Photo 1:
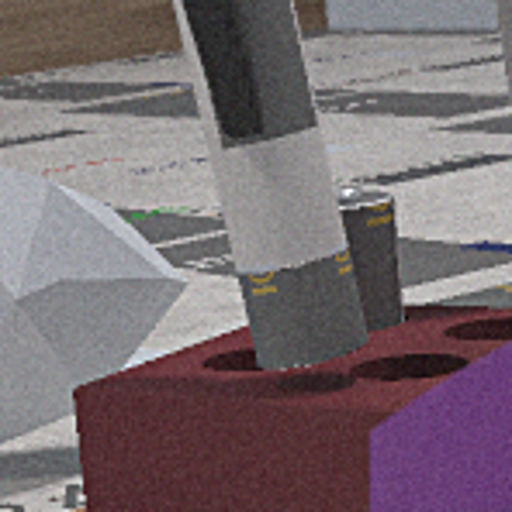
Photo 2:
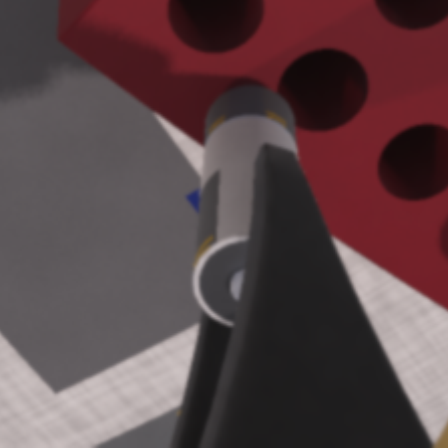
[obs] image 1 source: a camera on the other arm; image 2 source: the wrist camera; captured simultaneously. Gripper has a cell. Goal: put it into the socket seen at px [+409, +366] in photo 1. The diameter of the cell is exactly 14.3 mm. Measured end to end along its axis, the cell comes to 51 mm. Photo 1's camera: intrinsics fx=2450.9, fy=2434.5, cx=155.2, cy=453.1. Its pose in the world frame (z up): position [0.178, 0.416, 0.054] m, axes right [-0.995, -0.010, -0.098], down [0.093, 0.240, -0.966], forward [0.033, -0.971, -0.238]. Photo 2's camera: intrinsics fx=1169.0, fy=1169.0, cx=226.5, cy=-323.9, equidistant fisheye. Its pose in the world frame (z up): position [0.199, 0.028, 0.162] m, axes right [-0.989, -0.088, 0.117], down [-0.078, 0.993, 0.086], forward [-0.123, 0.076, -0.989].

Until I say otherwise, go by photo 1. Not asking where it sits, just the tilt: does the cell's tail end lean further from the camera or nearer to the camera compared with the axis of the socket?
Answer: Further
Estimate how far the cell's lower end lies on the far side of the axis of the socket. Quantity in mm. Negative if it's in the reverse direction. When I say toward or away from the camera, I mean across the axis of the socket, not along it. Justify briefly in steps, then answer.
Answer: Photo 1: tip at [314, 355], socket at [409, 366]
Photo 2: tip at [250, 124], socket at [323, 90]
Let g be the gap along the axis, d the offset away from photo 1's camera, and s the offset to the right in photo 1
s ≈ -12.0 mm
In photo 1 it looks 2.4 mm out along the axis: 0.98 g + 0.21 d = 2.4
In photo 2 it looks 0.2 mm out along the axis: 0.46 g - 0.75 d + 0.47 s = 0.2
Solving: g = 3.6 mm, d = -5.6 mm
Final answer: -5.6
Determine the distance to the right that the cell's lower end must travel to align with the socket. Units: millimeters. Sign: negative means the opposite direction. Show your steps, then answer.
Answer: Tip at [314, 355], socket at [409, 366]
Gap along the axis ≈ 3.7 mm
Pushed straight in, it lands at [316, 383]
Its miss has a component of 94.2 px to the left
Scale that way ≈ 7.87 px/mm
Offset = 94.2 / 7.87 = 12.0 mm
Final answer: 12.0
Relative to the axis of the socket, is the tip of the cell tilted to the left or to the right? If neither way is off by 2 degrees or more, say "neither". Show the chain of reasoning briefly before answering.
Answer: Tip at [314, 355]
20 mm back along its center line: [278, 202]
If it were straight, that would be at [300, 199]
The difference has a component of 22.2 px to the left
At about 8.04 px/mm, that's 22.2 / 8.04 = 2.8 mm
Its tail end leans asin(2.8 / 20) = 8° that way, so its tip points to the right
Final answer: Right
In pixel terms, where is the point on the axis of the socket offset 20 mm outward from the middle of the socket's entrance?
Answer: [398, 213]
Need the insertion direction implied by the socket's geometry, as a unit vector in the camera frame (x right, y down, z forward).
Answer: [0.10, 0.97, 0.24]
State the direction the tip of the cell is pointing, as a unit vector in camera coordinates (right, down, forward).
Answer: [0.23, 0.95, 0.19]
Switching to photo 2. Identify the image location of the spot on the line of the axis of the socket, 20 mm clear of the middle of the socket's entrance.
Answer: [348, 145]
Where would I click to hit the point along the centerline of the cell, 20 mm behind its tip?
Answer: [250, 178]
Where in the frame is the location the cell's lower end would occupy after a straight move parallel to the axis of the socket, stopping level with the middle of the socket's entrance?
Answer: [247, 114]
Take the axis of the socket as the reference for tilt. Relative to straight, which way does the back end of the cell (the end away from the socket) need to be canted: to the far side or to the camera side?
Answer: Far side
